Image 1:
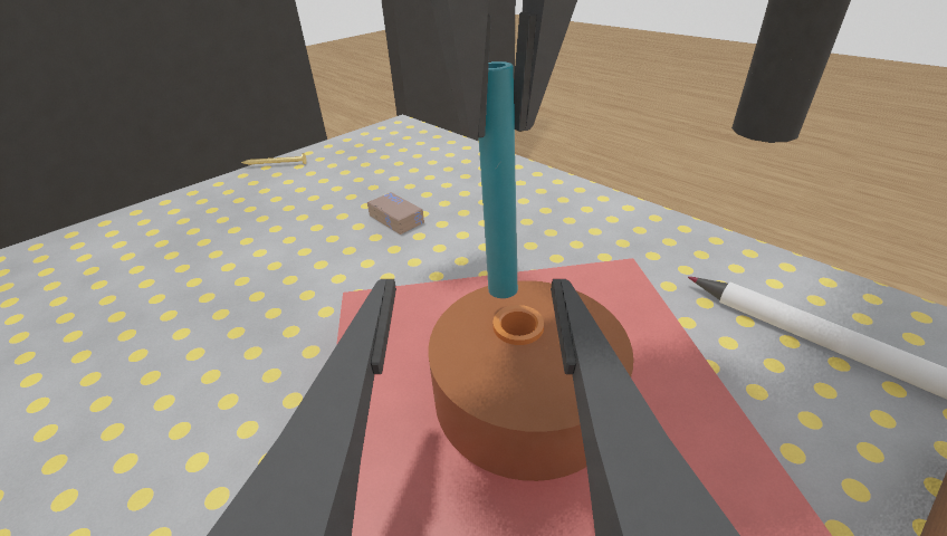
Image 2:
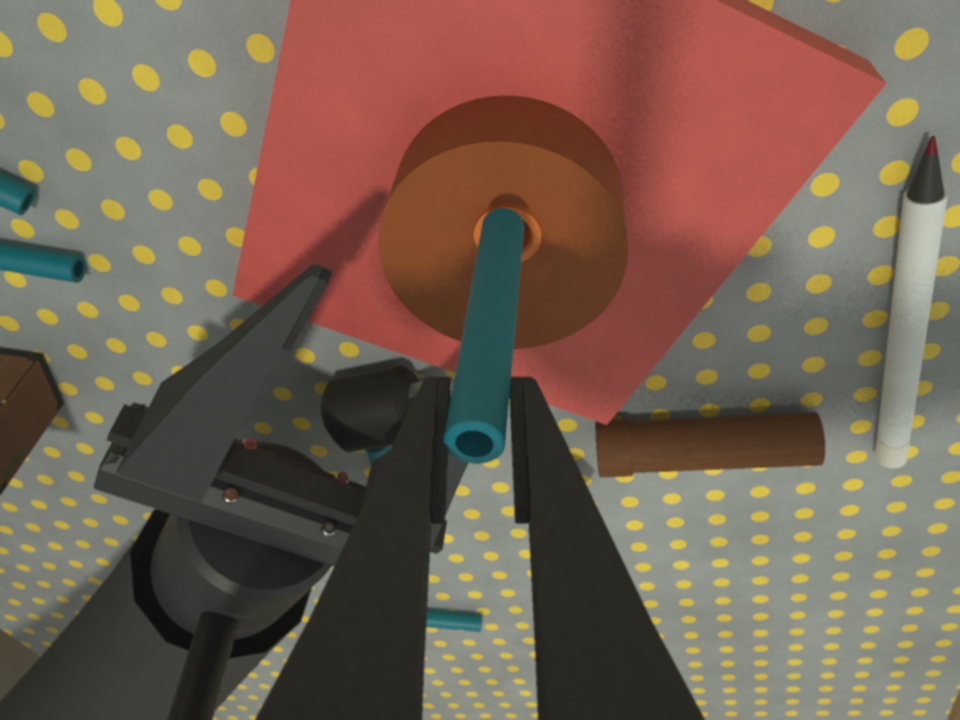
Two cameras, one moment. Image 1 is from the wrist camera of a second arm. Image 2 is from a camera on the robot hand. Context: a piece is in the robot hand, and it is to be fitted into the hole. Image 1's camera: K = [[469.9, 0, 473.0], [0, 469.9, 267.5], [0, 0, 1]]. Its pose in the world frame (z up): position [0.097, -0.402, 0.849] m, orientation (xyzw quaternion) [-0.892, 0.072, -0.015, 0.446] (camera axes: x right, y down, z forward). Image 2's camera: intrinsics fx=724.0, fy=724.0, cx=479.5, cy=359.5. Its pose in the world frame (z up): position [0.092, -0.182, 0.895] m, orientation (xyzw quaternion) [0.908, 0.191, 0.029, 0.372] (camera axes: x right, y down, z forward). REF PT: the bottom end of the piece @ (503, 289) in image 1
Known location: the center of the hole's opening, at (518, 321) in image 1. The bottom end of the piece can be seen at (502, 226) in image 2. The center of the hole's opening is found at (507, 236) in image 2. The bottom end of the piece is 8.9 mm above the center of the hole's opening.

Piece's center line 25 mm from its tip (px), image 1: (500, 226)
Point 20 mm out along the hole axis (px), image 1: (519, 276)
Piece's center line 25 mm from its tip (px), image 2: (495, 283)
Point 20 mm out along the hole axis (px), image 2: (502, 283)
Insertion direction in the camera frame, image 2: [0.09, -0.69, 0.72]
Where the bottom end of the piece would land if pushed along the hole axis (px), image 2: (505, 207)
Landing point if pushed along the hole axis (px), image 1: (503, 308)

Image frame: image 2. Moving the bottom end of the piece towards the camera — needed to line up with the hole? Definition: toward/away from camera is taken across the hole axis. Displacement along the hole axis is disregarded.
No

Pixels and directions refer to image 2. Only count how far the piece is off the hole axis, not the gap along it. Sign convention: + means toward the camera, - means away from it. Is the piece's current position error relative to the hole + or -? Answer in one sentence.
The error is +.

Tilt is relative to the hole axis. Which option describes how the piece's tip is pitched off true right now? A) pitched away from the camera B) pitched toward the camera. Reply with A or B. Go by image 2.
A
